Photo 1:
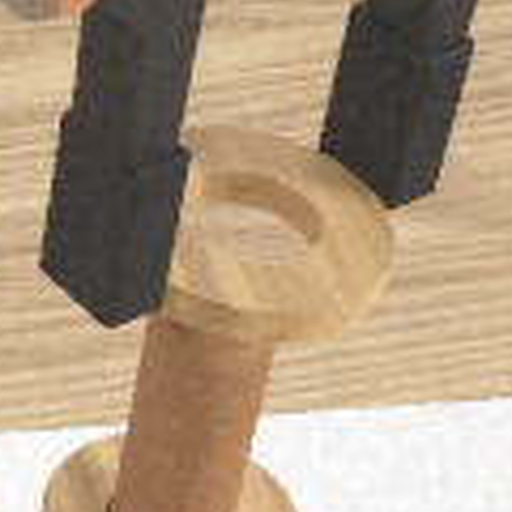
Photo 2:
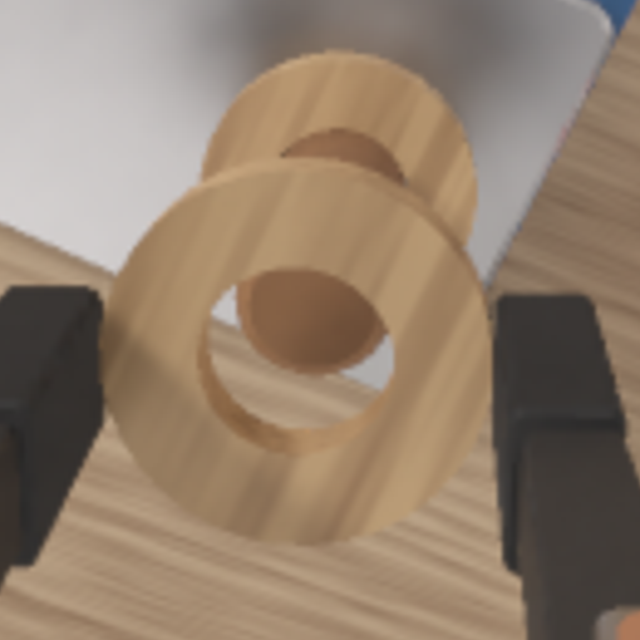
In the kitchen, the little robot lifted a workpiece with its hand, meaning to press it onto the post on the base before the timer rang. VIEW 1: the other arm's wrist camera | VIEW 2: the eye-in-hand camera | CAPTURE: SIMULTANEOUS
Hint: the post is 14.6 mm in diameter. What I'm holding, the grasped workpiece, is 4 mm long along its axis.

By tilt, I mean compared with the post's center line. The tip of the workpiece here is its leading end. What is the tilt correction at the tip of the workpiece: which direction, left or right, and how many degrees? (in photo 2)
Left, 2.3°

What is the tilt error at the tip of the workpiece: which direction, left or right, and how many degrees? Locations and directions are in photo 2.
Right, 2.3°

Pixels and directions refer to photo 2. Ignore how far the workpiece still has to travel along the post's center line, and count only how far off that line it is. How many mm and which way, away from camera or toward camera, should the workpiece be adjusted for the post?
1.7 mm away from the camera.

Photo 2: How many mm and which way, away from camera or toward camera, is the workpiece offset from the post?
1.7 mm toward the camera.
